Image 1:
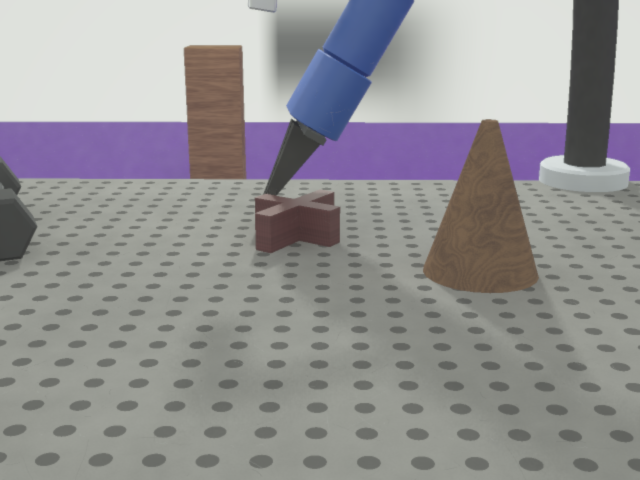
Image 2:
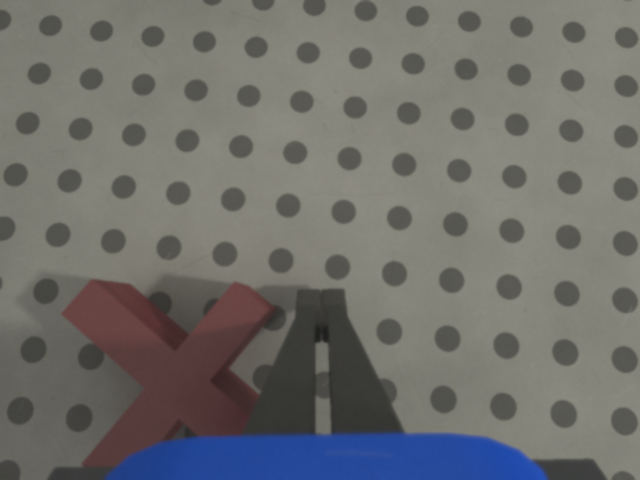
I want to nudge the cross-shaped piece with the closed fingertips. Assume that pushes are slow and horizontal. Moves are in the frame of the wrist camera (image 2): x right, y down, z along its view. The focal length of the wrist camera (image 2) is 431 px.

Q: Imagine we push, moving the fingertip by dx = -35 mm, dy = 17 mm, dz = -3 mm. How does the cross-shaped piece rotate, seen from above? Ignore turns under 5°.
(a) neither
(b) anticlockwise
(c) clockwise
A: b

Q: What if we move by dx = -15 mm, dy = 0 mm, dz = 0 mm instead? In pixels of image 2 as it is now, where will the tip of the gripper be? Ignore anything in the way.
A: (281, 296)

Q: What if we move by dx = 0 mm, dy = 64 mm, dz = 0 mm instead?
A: (321, 466)

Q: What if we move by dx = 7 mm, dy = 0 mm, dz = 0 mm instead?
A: (338, 296)

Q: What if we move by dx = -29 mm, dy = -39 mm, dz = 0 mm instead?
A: (244, 193)

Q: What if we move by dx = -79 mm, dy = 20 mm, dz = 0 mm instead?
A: (112, 350)

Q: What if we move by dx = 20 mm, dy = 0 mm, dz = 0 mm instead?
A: (373, 296)

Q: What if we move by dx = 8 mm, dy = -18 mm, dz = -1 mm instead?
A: (343, 249)
